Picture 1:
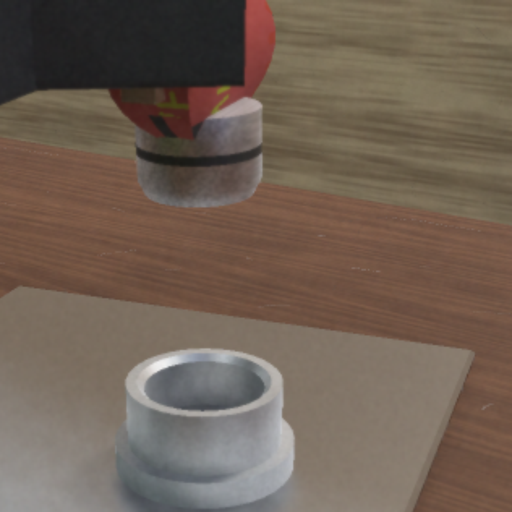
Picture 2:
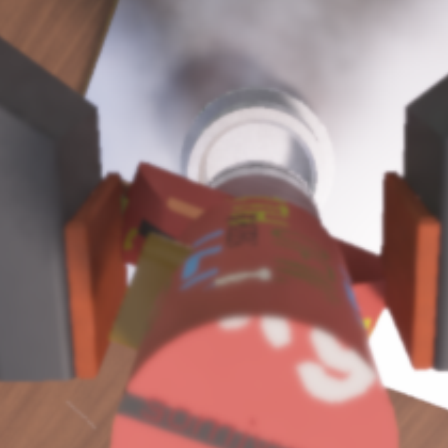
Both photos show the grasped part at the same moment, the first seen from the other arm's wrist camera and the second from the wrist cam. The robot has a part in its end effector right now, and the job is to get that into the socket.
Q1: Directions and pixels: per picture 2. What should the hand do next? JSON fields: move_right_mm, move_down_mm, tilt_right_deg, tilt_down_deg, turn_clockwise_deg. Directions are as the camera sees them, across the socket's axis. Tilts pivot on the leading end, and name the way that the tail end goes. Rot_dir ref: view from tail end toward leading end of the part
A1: {"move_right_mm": 0.3, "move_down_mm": 0.5, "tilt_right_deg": 0, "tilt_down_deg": 1, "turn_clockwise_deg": 0}

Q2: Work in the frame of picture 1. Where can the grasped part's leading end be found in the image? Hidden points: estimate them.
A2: (199, 191)

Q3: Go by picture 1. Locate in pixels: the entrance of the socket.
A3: (204, 380)

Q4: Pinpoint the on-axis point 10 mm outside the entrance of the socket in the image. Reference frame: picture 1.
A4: (203, 318)

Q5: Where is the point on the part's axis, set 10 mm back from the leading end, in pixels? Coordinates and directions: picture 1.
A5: (198, 118)

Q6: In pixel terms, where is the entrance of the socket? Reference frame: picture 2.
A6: (257, 178)

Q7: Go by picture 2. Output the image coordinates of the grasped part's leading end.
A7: (256, 218)

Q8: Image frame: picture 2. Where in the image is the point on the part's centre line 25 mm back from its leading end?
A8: (256, 274)

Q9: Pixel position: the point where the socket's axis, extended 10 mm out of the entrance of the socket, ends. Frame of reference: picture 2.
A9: (258, 191)

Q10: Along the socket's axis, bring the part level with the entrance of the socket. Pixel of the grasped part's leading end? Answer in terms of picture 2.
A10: (255, 175)

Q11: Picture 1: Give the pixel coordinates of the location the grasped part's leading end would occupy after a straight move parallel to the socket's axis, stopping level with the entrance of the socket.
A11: (201, 381)

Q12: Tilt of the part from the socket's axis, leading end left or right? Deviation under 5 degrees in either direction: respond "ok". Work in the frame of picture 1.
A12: ok
